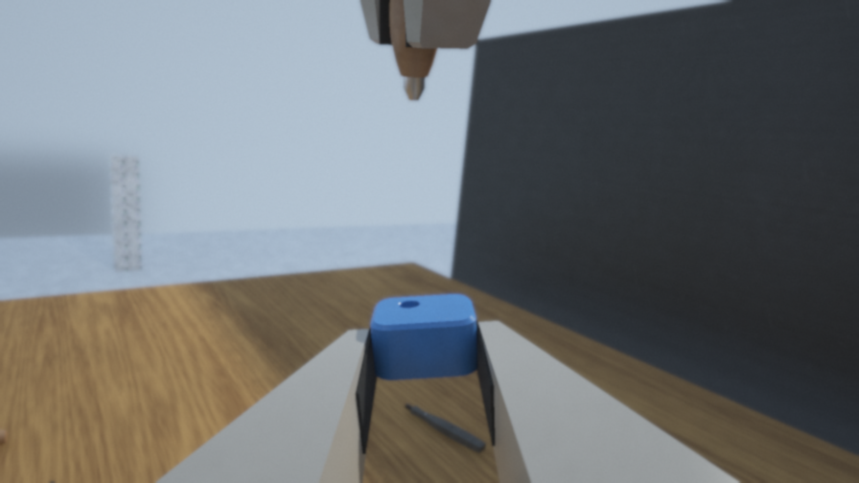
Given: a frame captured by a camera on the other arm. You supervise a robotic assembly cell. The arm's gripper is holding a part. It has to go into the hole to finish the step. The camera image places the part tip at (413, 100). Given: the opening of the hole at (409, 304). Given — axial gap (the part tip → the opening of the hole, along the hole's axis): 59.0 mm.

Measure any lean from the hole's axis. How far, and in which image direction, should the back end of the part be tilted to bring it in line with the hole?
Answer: 5° to the left
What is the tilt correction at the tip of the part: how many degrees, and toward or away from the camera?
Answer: 11° toward the camera
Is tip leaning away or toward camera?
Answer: away
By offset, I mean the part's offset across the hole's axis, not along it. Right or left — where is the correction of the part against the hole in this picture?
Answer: Left
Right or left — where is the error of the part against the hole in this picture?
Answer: Right
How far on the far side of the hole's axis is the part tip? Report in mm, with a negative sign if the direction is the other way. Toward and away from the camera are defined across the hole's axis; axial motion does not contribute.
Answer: -1.3
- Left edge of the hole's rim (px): (398, 304)
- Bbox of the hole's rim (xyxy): [398, 300, 419, 307]
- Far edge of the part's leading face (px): (413, 99)
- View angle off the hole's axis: 70°
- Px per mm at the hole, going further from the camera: 1.2
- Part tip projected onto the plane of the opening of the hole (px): (427, 304)
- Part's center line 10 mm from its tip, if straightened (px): (411, 61)
